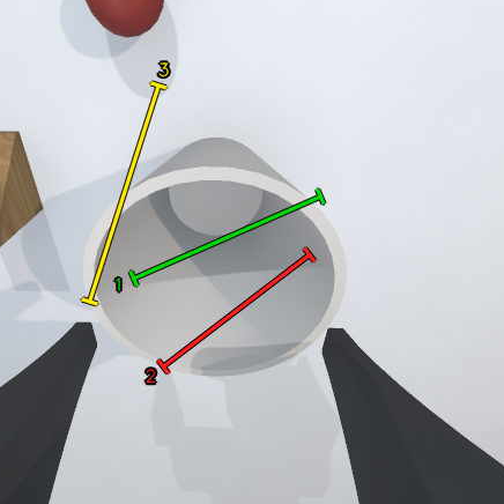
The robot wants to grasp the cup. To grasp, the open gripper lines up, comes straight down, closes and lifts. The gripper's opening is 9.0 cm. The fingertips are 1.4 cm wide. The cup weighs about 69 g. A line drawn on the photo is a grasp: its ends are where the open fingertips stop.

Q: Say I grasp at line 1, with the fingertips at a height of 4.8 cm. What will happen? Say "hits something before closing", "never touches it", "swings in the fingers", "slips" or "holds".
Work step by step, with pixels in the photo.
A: Open fingertips: [133, 278] and [320, 196]
Way in: clear.
The fingers overlap it by 4.0 cm from their tips.
Width at the pads: 8.1 cm
Once gripped, the pads press on it head-on.
Weight: about 69 g
Center of mass: [214, 226], 0.4 cm horizontally from the middle of where it's gripped
The pads can hold that.
Answer: holds
